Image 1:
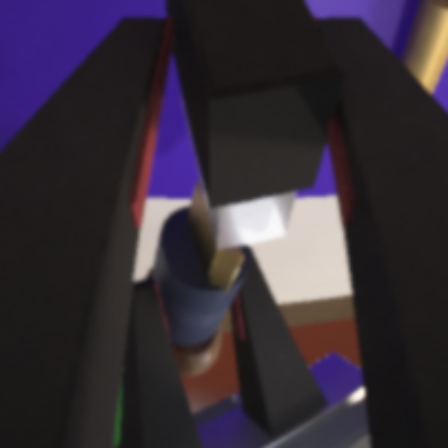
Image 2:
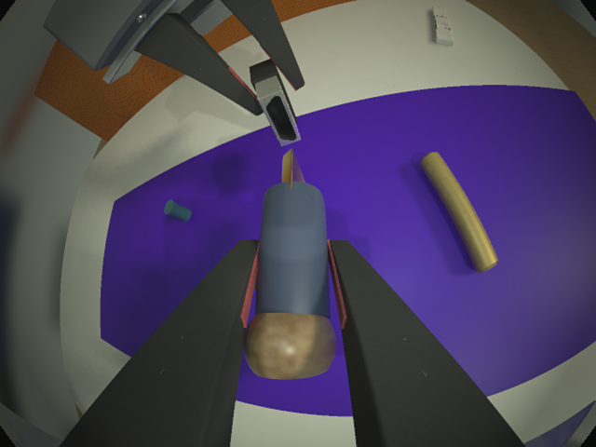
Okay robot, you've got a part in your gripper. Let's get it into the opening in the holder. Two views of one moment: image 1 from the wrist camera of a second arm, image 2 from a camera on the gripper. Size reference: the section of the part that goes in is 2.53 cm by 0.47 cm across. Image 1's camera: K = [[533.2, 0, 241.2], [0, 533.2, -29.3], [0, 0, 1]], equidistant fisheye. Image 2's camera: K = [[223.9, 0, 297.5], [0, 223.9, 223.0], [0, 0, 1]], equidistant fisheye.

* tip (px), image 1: [217, 211]
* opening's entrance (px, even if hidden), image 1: [227, 163]
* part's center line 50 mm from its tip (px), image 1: [185, 299]
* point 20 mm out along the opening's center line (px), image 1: [225, 215]
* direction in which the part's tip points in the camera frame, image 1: [0.22, -0.84, -0.49]
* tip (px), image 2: [295, 170]
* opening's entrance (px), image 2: [281, 121]
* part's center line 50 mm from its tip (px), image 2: [293, 299]
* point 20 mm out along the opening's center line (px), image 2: [288, 148]
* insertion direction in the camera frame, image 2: [-0.20, -0.86, 0.46]
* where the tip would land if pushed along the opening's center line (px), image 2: [284, 129]
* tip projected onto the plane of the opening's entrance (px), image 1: [218, 140]
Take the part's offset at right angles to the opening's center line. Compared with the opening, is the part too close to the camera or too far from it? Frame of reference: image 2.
Too far
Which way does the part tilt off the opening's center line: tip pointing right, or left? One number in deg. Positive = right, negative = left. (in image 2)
+11.6
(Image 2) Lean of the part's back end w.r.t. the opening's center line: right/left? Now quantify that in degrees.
left, 11.6°
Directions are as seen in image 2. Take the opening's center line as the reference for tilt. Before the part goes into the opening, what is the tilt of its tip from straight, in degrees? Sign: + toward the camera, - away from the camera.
-2.4°
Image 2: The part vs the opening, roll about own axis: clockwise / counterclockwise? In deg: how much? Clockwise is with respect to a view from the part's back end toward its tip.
clockwise, 1.9°
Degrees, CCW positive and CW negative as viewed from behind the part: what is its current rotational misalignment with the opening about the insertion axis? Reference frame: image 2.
-1.9°
